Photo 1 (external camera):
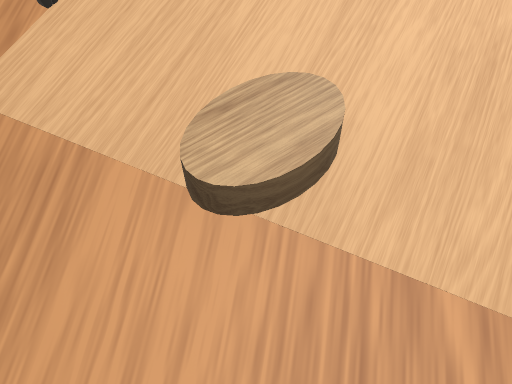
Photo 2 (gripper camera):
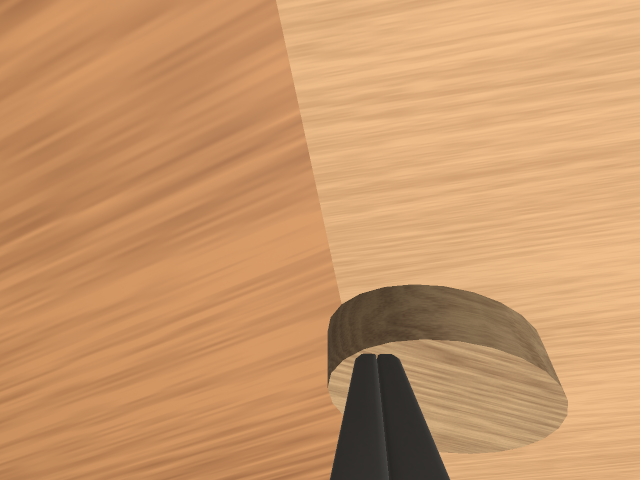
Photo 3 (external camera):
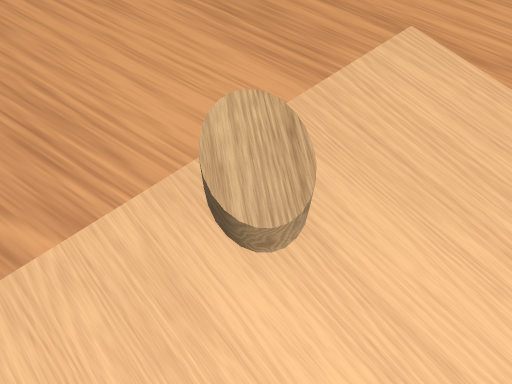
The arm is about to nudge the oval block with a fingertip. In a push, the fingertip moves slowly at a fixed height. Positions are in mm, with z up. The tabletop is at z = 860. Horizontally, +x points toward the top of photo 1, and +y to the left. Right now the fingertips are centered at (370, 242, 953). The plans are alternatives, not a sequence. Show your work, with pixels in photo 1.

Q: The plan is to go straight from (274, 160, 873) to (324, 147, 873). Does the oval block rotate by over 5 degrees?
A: Center of mass: (264, 142)
Path: (230, 263) to (256, 178)
Looking along the push, its line passes 1 mm right of the center of mass.
That leaves almost no lever to turn it.
Answer: No

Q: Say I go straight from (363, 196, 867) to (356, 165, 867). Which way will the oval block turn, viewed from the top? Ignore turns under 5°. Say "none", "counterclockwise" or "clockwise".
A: Center of mass: (264, 142)
Path: (172, 129) to (224, 138)
Looking along the push, its line passes 3 mm left of the center of mass.
That leaves almost no lever to turn it.
Answer: none

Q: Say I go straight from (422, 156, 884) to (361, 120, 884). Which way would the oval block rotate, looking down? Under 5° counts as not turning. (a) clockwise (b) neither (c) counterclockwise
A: Center of mass: (264, 142)
Path: (240, 36) to (303, 112)
Looking along the push, its line passes 26 mm left of the center of mass.
Pushing on the left turns it clockwise.
Answer: a

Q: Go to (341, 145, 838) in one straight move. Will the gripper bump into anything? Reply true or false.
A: Path of the gripper's tip: (50, 3) to (259, 186)
Height above the table: 93 mm to -22 mm
After 91 mm, a finger hits the oval block at (196, 115).
Answer: true

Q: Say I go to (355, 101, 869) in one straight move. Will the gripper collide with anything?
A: Path of the gripper's tip: (50, 3) to (335, 136)
Height above the table: 93 mm to 9 mm
After 124 mm, a finger hits the oval block at (276, 113).
Answer: Yes

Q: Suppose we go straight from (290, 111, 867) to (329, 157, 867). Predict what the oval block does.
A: Center of mass: (264, 142)
Path: (325, 238) to (237, 177)
Looking along the push, its line passes 24 mm left of the center of mass.
Pushing on the left turns it clockwise.
Answer: It slides, and turns clockwise by about 25° (seen from above).
